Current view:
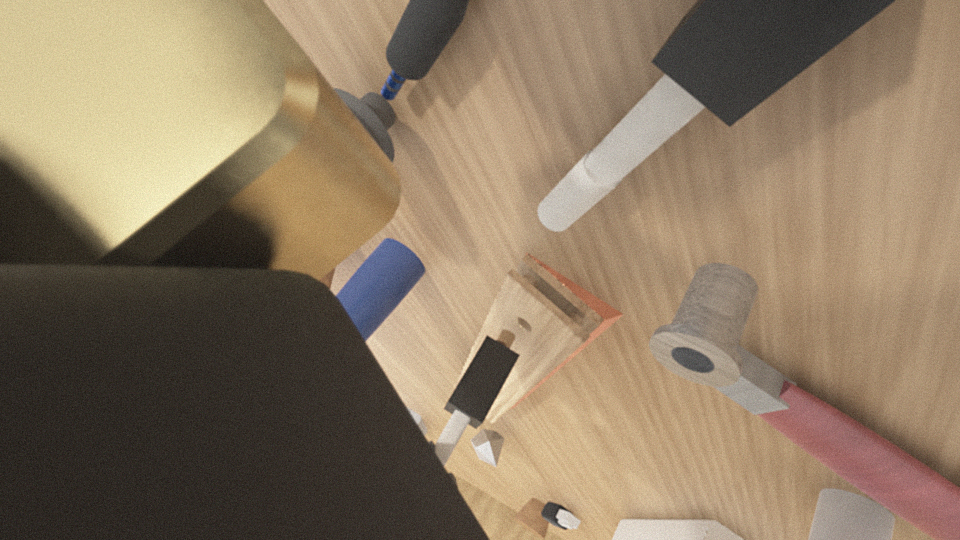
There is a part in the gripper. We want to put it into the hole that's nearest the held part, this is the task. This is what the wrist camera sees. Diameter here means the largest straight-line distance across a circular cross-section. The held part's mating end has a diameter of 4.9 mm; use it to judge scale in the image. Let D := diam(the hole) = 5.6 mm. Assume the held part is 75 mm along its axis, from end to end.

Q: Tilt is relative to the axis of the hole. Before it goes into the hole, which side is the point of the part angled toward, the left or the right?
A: It's angled toward the left.
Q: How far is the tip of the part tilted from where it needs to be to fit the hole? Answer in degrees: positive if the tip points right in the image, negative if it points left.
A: -13°
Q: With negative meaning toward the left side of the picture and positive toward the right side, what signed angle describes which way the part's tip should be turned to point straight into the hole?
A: +13°
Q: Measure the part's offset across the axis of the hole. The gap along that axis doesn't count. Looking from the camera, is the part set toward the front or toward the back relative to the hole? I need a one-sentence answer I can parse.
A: It is set toward the back.
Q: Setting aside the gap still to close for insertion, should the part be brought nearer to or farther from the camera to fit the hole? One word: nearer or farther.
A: nearer
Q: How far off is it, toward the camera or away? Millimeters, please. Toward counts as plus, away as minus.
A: -7.9 mm
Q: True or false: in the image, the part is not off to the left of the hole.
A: False
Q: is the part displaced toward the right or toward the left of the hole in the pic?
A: toward the left
